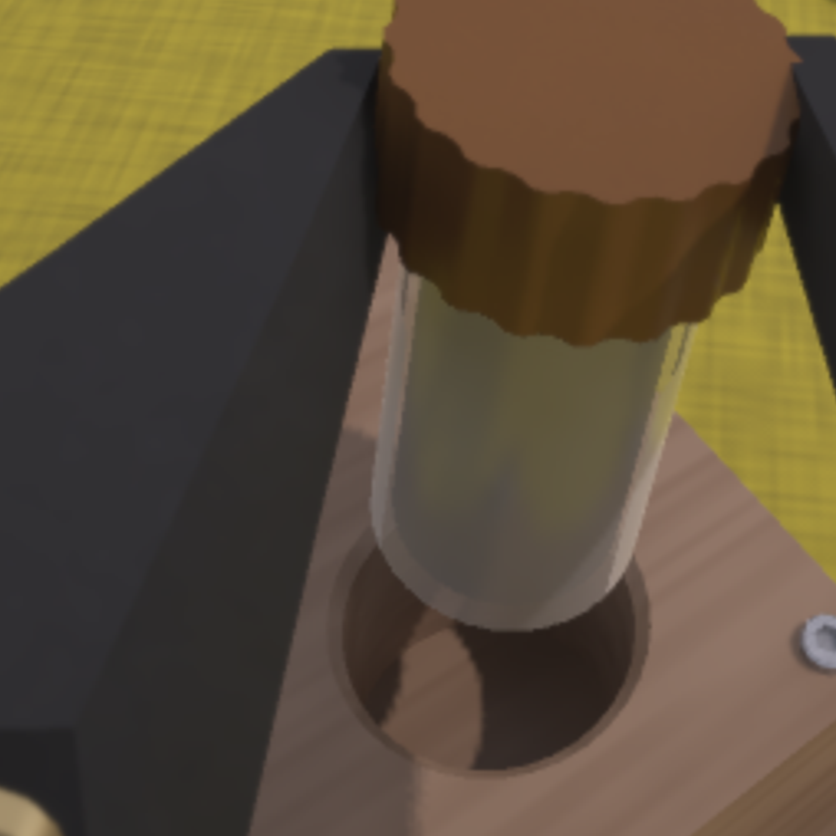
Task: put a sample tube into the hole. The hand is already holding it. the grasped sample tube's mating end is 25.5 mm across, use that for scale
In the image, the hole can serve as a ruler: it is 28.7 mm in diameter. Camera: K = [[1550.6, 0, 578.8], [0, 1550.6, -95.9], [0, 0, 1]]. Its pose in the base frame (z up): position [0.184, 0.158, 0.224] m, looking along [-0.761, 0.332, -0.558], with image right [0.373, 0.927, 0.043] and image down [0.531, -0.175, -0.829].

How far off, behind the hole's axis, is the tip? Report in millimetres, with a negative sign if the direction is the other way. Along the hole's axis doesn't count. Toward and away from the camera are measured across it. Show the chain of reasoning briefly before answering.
Tip at (504, 509), hole at (489, 613)
Gap along the axis ≈ 12.2 mm
Pushed straight in, it lands at (502, 584)
Its miss has a component of 29.1 px away from the viewer
Scale that way ≈ 9.45 px/mm
Offset = 29.1 / 9.45 = 3.1 mm
=> +3.1
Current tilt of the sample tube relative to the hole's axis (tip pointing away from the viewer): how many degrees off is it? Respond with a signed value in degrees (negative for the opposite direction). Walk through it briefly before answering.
If it were straight, the sample tube would be seen about 35° from end-on
It's seen about 35° from end-on
Its top leans 35 - 35 = 0°
=> 0
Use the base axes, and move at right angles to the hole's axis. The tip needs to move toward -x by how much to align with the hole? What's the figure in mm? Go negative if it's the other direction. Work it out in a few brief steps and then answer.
Move to the right ≈ -1.2 mm, along [0.35, 0.94, 0.00]
Move away from the viewer ≈ -3.1 mm, along [-0.94, 0.35, 0.00]
x: -1.2 × 0.35 + -3.1 × -0.94 = 2.5 mm
=> -2.5
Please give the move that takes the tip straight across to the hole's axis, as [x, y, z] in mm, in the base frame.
[2.5, -2.2, 0.0]
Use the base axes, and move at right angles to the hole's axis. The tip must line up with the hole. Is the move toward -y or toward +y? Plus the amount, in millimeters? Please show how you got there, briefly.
Move to the right ≈ -1.2 mm, along [0.35, 0.94, 0.00]
Move away from the viewer ≈ -3.1 mm, along [-0.94, 0.35, 0.00]
y: -1.2 × 0.94 + -3.1 × 0.35 = -2.2 mm
=> -y, 2.2 mm
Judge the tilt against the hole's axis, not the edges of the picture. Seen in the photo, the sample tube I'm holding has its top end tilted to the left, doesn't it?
No
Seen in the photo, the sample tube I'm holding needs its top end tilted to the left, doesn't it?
Yes
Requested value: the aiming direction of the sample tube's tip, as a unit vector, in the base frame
[-0.04, -0.10, -0.99]
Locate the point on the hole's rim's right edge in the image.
(635, 613)
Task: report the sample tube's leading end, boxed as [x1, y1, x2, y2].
[384, 409, 623, 622]
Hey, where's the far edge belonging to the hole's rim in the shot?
(493, 485)
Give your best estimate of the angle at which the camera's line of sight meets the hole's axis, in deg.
31°
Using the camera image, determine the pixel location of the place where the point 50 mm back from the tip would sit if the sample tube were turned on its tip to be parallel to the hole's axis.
(515, 112)
